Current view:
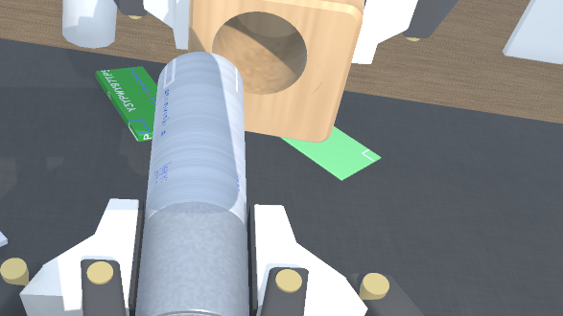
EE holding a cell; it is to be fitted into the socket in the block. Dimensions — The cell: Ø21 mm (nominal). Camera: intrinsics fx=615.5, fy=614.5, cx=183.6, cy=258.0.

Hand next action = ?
Tilt the cell's tail end 11 deg left, pivoting on its tip. Move the cell 11.1 mm right and 12.1 mm towards the camera. Then guide it straight in.

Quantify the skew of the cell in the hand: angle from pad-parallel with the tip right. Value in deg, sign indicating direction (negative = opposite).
0

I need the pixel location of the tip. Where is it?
(200, 87)

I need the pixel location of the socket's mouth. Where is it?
(258, 55)

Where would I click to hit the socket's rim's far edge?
(246, 92)

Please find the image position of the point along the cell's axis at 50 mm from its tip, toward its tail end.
(194, 251)

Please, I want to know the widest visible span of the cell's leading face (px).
85 px

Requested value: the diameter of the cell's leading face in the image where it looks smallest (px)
69 px

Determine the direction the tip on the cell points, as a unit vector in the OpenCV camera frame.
[0.04, -0.81, 0.58]

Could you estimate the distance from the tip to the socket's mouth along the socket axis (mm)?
1.9 mm

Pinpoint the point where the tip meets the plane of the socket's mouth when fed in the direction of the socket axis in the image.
(202, 82)
